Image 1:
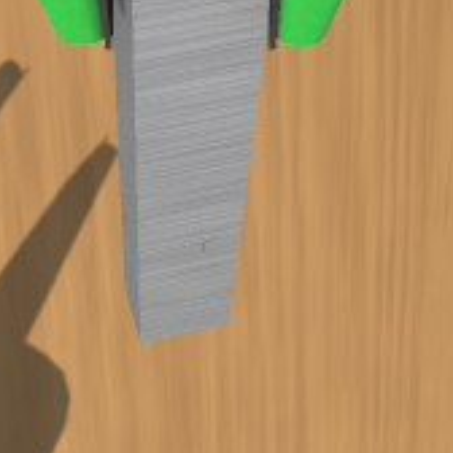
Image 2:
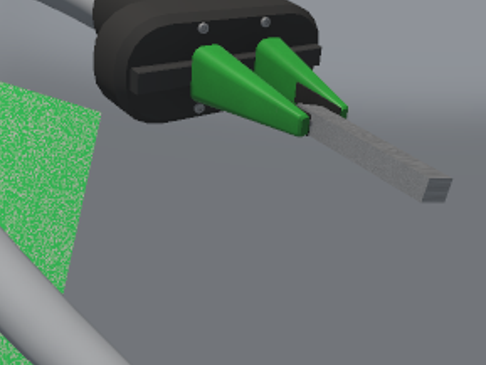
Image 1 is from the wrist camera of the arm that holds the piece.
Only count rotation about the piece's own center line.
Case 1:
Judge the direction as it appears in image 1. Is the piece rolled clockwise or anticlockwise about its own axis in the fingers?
Anticlockwise
